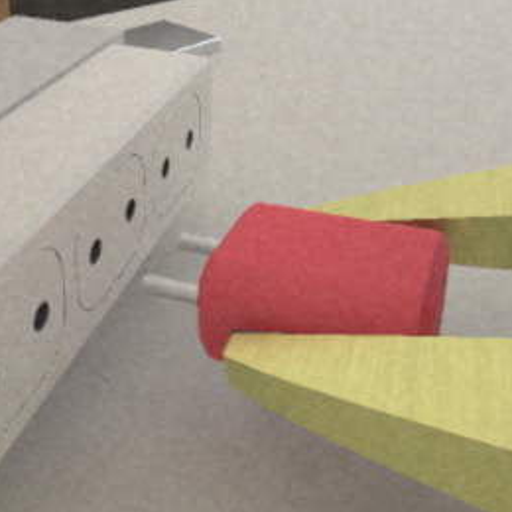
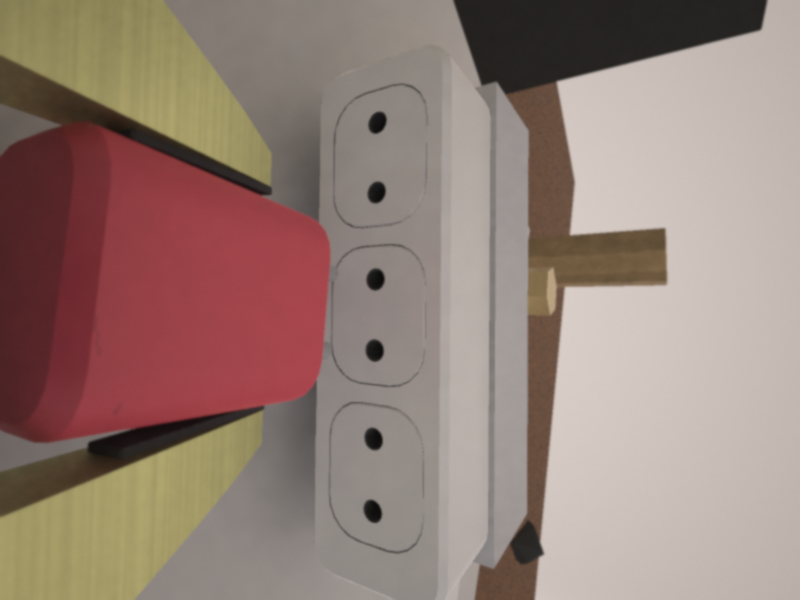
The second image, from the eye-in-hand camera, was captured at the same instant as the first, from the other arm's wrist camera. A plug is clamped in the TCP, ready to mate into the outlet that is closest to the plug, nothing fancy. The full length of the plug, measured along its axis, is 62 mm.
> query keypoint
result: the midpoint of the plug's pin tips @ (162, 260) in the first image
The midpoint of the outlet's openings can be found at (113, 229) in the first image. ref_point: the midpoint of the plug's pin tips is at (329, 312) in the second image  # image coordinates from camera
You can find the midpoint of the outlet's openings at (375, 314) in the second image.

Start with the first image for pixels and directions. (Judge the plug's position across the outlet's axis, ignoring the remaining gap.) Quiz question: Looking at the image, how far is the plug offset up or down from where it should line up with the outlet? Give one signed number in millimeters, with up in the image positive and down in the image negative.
-5 mm
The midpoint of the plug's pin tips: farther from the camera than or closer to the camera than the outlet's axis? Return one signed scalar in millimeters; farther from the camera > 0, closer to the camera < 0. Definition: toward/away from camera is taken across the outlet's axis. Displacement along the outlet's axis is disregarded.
3
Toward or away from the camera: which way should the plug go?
Toward the camera
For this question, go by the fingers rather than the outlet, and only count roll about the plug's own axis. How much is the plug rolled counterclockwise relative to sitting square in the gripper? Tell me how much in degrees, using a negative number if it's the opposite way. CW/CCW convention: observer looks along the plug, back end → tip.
0
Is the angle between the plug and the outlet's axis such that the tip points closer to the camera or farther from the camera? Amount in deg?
6° farther
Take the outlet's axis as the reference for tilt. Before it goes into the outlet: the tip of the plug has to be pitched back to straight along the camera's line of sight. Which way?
Toward the lens
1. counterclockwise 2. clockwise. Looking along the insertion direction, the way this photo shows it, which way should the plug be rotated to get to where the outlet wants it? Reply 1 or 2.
1
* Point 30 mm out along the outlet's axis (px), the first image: (236, 255)
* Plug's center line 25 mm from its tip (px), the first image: (264, 281)
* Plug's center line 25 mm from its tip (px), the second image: (253, 303)
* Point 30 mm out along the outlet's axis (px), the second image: (294, 315)
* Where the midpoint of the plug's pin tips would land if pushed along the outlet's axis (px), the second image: (359, 312)
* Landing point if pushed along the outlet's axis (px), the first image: (113, 250)
